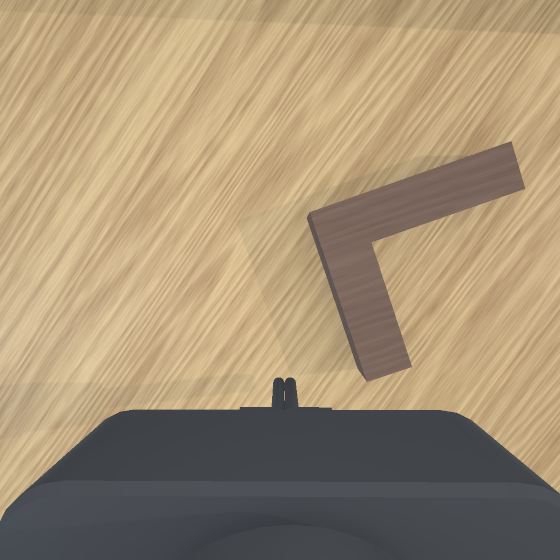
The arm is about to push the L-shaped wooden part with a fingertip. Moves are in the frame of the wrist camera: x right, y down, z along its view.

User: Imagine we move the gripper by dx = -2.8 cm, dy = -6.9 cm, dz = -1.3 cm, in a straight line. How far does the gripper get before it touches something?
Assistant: All the way
